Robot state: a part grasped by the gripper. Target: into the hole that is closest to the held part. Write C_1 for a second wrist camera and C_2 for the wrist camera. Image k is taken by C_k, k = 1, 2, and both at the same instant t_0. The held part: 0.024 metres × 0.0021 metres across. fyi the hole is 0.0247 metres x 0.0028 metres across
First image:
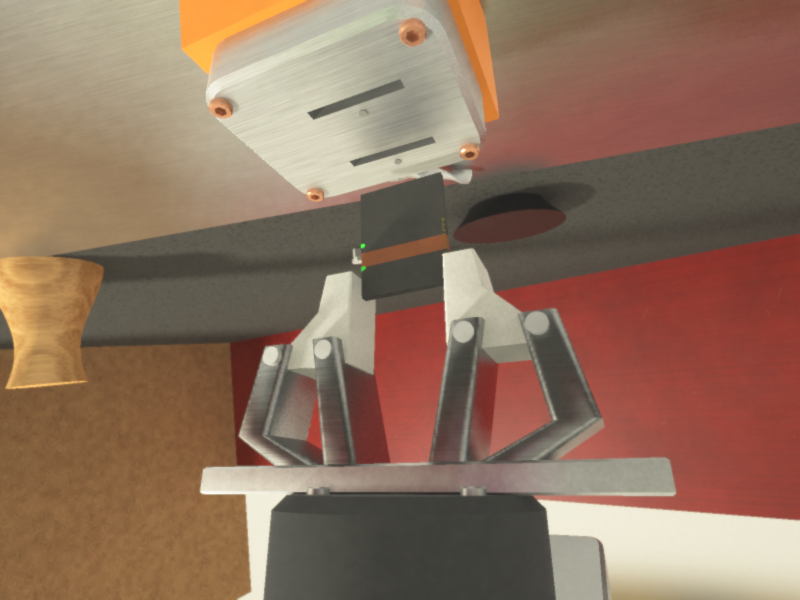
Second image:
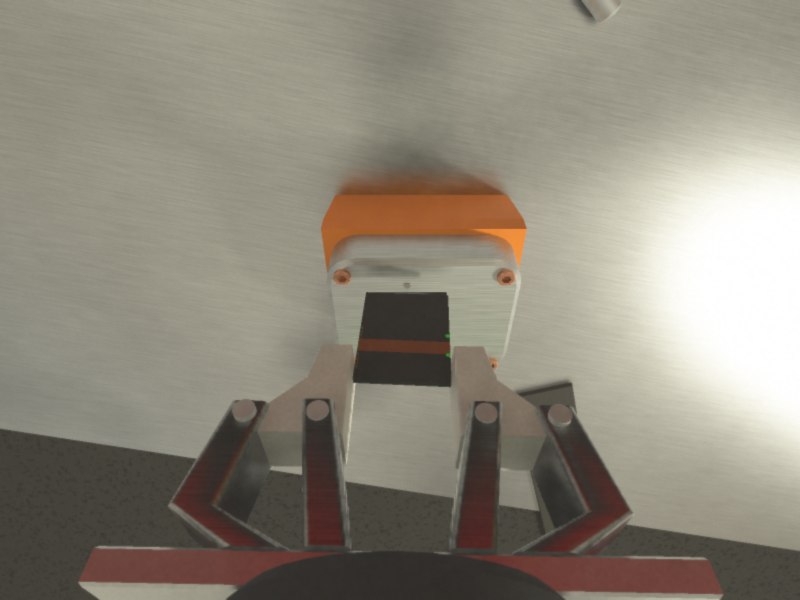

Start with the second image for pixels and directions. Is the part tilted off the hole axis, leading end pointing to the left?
no

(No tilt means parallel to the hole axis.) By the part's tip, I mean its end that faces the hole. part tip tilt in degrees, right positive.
2

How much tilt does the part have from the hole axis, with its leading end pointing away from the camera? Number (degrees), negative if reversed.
0

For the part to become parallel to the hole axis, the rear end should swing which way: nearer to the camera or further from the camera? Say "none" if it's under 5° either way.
none

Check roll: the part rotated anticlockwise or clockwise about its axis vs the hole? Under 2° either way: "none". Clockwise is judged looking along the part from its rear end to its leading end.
none

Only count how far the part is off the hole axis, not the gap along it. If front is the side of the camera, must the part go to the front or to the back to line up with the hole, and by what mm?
To the back, 6 mm.

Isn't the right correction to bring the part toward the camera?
No

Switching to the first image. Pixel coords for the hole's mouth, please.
[391, 152]

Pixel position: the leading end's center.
[400, 185]

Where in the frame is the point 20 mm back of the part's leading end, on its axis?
[403, 249]

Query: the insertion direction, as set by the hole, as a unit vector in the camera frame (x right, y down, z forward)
[-0.01, -0.93, 0.36]

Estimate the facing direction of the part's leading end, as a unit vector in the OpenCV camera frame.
[-0.04, -0.93, 0.36]

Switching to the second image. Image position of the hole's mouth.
[407, 295]

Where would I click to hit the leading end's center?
[406, 295]

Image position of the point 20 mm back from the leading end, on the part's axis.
[404, 346]

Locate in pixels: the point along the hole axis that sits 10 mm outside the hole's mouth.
[407, 317]

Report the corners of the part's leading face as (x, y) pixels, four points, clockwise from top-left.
[366, 291], [448, 294], [447, 300], [366, 297]

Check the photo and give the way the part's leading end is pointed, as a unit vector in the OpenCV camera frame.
[0.05, -0.67, 0.74]

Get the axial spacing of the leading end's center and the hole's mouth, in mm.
7

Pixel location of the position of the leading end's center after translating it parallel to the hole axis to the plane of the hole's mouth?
[407, 280]

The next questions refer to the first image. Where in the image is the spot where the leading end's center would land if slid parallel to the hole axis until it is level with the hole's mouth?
[400, 164]
